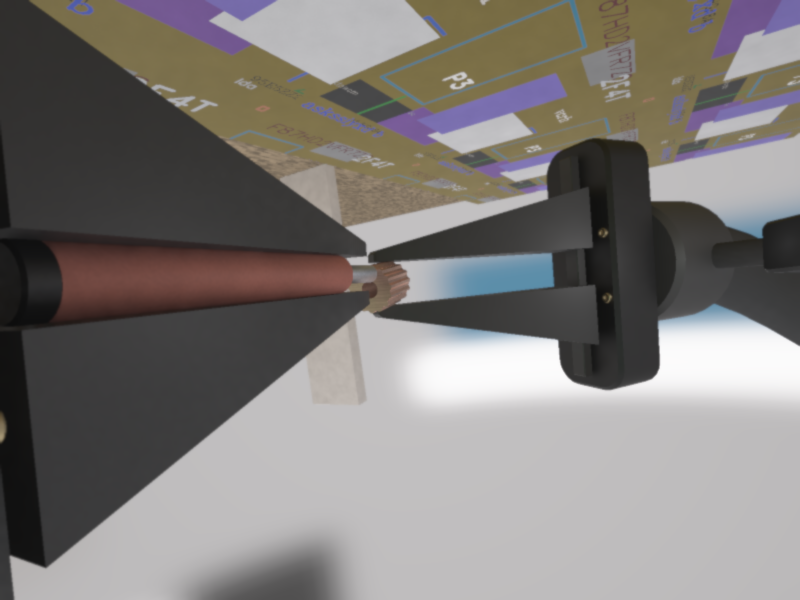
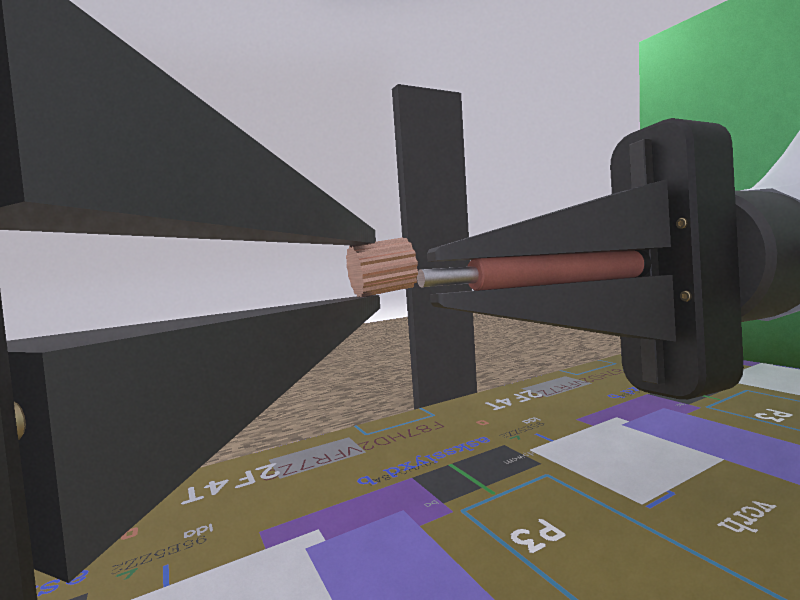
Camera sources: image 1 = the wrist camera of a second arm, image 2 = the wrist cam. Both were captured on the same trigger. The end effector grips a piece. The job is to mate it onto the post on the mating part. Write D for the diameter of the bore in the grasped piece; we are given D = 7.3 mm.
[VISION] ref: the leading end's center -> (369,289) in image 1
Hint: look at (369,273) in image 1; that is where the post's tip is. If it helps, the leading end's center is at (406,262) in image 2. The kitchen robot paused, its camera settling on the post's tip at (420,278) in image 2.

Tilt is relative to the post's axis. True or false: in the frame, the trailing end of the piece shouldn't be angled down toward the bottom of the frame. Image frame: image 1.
False

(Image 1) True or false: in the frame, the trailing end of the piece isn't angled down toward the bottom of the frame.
True

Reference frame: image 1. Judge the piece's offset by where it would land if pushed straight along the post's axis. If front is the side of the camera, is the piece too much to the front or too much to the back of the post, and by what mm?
Too much to the back, 2.6 mm.

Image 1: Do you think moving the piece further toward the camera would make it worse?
No
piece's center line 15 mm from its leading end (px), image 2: (370,269)
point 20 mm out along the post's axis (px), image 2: (372,281)
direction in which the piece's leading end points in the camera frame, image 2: [0.91, -0.19, 0.36]
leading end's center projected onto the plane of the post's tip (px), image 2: (416,262)
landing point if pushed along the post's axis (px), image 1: (364,290)

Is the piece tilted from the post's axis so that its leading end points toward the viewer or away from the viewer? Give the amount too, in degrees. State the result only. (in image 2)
1° toward
